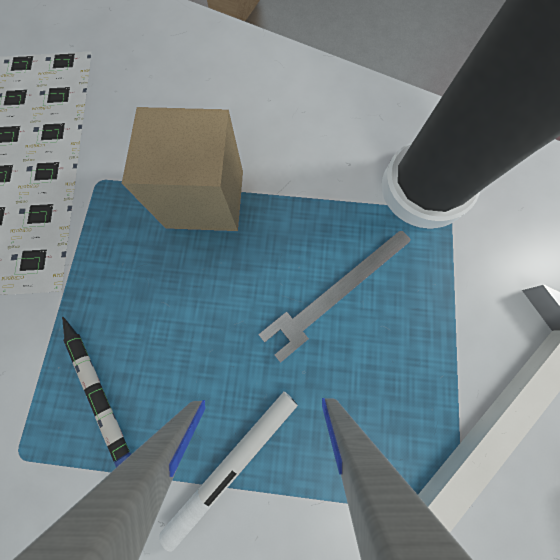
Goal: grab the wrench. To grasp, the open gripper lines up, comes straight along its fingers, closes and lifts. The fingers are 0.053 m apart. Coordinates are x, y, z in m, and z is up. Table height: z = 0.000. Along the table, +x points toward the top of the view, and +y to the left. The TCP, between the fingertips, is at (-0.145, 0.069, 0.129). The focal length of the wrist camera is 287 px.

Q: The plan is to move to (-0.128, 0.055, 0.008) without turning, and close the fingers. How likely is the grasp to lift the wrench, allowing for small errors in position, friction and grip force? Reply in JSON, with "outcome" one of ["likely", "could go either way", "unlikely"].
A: {"outcome": "unlikely"}

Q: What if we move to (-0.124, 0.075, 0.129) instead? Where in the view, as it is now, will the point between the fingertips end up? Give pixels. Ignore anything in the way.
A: (252, 354)

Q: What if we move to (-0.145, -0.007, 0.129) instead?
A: (432, 403)
